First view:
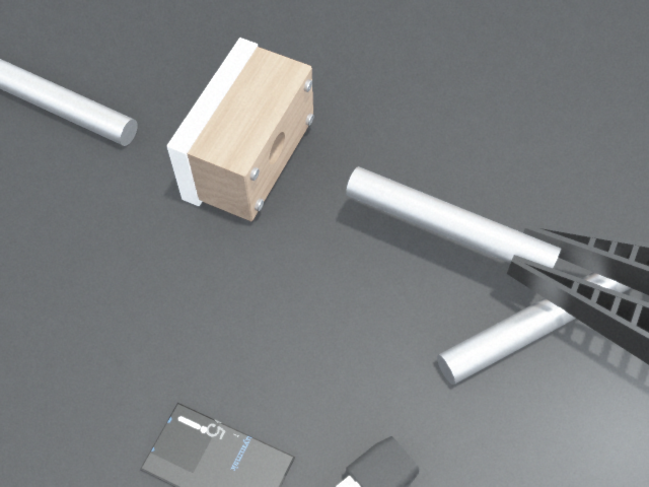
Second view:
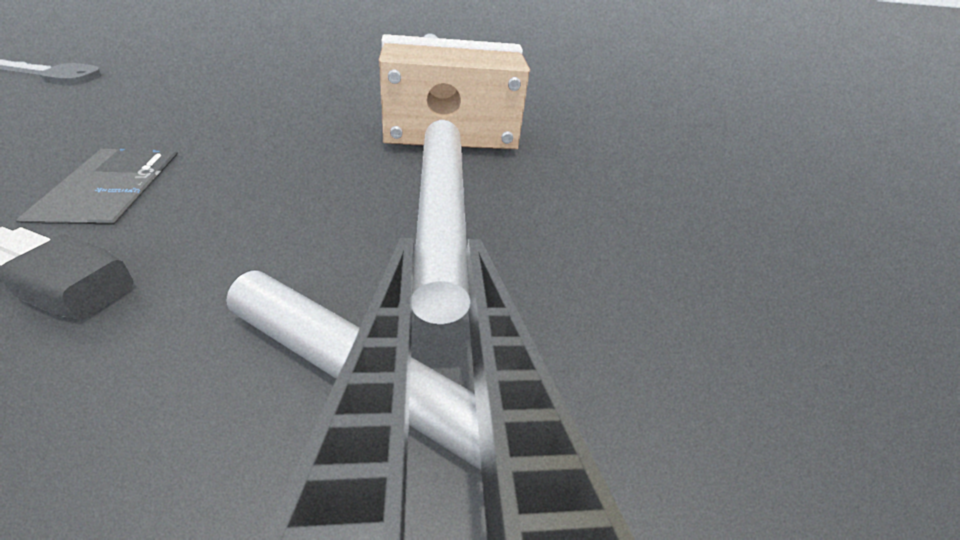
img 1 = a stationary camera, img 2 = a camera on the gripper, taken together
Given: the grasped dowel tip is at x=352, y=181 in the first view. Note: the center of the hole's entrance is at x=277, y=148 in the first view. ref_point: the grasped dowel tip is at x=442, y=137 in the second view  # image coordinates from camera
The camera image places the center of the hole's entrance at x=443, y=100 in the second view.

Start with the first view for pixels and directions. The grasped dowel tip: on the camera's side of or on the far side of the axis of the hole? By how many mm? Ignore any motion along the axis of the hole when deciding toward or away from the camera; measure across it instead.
0.2 mm to the camera's side
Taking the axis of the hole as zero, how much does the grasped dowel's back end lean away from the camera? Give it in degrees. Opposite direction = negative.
-1.4
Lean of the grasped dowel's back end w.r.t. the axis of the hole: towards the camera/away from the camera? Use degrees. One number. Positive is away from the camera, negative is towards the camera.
-1.4
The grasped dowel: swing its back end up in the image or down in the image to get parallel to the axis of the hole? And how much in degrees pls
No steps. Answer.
1.1° up
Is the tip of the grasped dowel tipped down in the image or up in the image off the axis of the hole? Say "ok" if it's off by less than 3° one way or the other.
ok
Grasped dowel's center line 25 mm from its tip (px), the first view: x=411, y=205
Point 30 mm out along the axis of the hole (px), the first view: x=345, y=174
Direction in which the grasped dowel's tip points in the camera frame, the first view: [-0.89, -0.38, 0.24]
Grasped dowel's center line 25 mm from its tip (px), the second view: x=442, y=172
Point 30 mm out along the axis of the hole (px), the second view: x=446, y=132
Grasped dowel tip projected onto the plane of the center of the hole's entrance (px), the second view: x=440, y=101
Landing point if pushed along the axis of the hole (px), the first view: x=275, y=151
